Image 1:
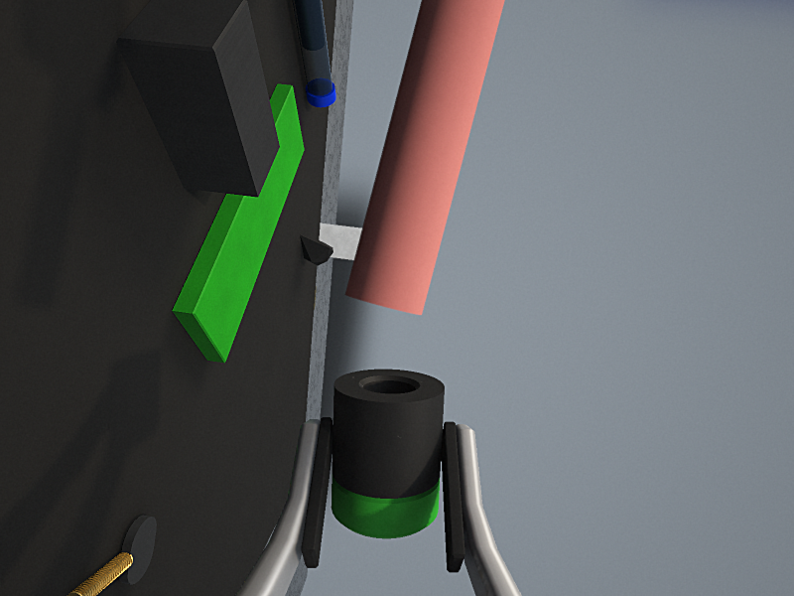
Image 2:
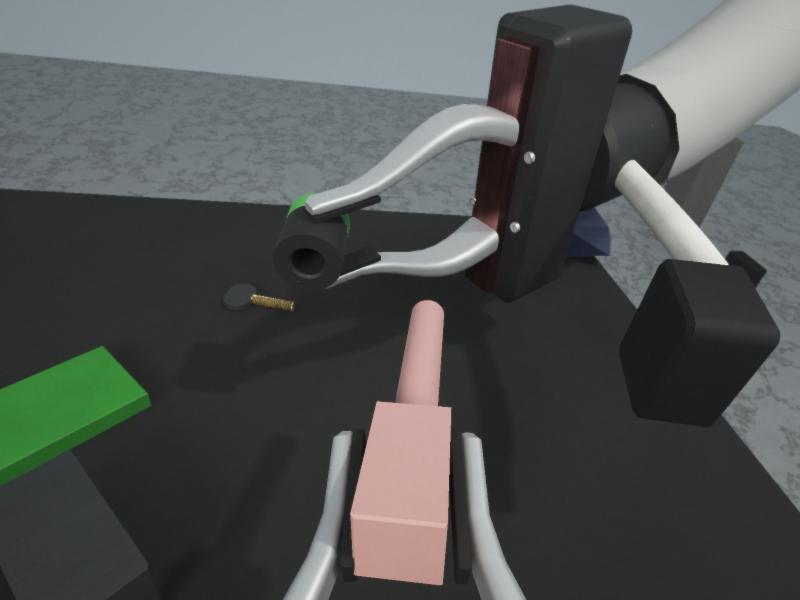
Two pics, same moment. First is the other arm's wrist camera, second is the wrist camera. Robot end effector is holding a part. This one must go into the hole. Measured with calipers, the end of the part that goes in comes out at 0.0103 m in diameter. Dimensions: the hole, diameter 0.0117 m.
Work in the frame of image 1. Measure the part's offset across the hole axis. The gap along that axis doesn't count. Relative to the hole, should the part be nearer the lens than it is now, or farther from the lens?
Farther
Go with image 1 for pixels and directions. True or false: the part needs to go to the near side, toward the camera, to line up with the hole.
False
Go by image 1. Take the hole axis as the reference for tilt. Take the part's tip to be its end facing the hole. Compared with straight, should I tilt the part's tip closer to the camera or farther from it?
Farther from the camera.
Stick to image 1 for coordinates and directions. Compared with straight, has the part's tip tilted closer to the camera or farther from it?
Closer to the camera.
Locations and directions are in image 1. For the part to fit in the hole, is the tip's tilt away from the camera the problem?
No
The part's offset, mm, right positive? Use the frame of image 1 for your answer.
-1.5 mm
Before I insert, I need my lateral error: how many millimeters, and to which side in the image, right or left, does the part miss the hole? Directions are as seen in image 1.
1.5 mm, left
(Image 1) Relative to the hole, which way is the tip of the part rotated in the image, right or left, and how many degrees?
Left, 13 degrees
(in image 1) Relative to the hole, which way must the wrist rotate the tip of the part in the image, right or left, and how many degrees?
Right, 13 degrees
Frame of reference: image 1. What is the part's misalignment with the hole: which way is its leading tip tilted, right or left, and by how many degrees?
Left, 13 degrees
